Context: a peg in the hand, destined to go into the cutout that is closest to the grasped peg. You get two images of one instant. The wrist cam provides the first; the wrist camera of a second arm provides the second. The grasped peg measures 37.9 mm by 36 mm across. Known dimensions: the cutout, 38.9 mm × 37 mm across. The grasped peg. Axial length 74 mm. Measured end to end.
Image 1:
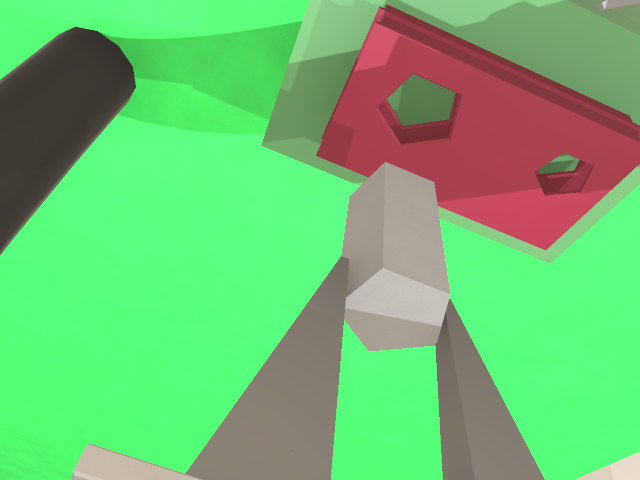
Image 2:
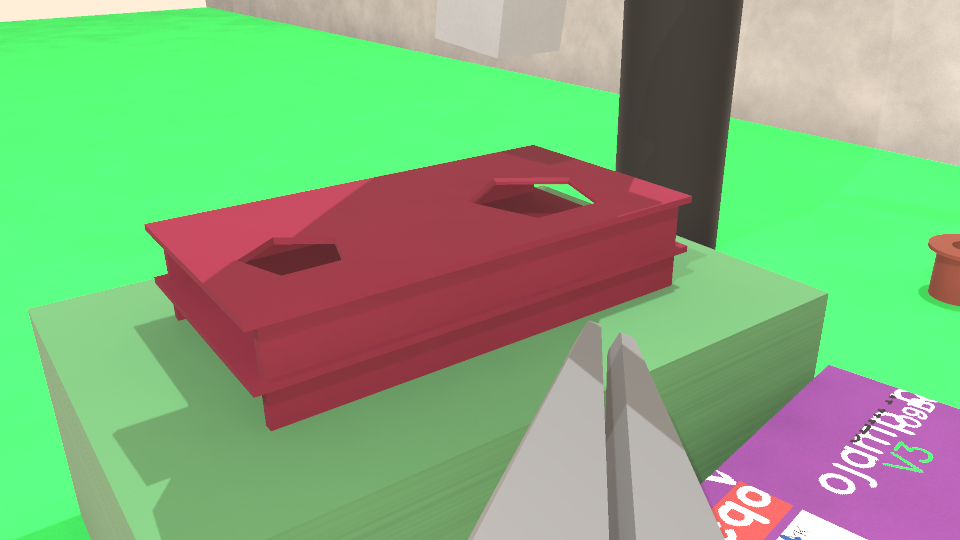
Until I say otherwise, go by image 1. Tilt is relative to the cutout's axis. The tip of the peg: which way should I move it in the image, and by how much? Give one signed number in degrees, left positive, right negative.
-4.0°
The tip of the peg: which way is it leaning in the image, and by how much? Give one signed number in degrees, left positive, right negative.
4.0°
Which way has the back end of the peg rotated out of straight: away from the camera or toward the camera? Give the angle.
Toward the camera, 9.9°
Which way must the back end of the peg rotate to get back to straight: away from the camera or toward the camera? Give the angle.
Away from the camera, 9.9°
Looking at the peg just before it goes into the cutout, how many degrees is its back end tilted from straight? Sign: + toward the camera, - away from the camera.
+9.9°
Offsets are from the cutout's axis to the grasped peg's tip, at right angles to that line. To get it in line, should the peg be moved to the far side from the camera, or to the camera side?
To the camera side, 18.1 mm.
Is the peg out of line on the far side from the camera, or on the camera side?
On the far side from the camera, 18.1 mm.
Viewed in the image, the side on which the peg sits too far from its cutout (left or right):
Left
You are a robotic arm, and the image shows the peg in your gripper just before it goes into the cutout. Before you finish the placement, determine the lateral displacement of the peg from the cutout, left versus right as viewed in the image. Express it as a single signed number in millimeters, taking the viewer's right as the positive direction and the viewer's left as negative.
-7.8 mm
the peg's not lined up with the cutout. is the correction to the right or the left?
to the right
